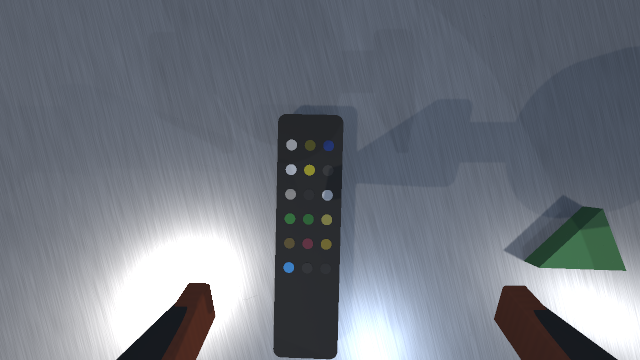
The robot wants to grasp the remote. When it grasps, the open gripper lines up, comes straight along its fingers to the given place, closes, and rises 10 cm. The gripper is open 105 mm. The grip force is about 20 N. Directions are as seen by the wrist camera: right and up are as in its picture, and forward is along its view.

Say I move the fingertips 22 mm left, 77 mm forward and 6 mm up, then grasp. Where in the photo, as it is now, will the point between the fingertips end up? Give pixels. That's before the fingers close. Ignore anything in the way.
(305, 241)

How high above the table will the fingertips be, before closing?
19 mm

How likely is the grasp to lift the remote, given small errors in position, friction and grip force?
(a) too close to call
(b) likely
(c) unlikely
a

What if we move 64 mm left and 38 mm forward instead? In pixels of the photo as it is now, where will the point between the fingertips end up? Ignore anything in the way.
(218, 269)

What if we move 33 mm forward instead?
(345, 272)

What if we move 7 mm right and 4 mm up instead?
(373, 290)

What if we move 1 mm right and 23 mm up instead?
(355, 238)

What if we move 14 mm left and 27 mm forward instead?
(316, 276)
